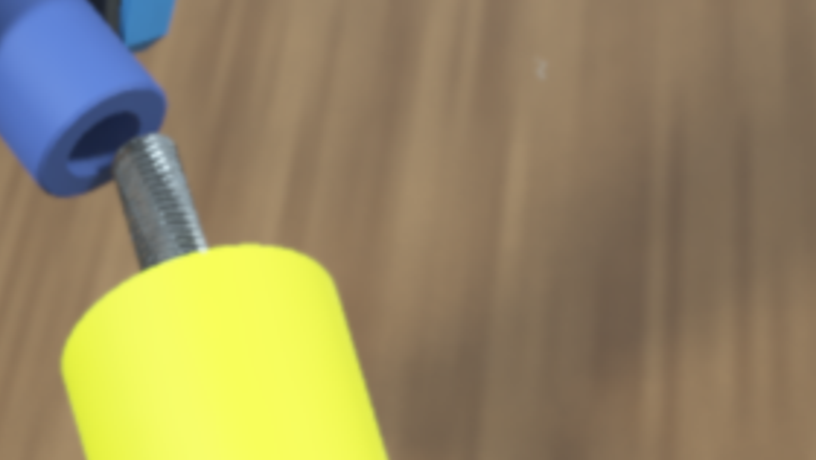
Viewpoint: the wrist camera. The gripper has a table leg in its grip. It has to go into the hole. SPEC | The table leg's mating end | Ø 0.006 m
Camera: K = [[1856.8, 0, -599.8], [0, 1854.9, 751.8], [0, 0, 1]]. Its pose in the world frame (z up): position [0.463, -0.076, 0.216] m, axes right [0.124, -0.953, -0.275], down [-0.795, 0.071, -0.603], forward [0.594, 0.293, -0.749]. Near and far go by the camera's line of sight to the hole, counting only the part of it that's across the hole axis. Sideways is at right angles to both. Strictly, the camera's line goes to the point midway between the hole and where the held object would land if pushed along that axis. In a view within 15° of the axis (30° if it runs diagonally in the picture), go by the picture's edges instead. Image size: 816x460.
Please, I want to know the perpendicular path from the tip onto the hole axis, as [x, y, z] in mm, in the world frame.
[-2.2, 3.2, 2.7]
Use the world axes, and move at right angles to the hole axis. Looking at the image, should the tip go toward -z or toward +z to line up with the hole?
+z
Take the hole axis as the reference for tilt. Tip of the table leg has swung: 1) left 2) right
2
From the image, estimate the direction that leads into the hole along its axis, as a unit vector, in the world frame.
[0.88, 0.41, 0.22]
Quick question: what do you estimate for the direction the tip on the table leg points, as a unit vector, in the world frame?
[0.98, 0.10, 0.17]
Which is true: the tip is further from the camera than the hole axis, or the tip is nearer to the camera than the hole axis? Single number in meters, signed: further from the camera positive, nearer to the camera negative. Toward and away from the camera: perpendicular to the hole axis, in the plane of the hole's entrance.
0.0043
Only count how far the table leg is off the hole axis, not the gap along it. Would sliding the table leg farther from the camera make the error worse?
Yes
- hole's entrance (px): [103, 144]
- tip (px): [143, 156]
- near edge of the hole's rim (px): [89, 127]
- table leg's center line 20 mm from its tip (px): [190, 318]
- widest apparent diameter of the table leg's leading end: 68 px
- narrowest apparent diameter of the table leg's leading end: 41 px
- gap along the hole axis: 0.0010 m
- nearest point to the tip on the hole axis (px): [109, 151]
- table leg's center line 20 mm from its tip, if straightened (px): [263, 303]
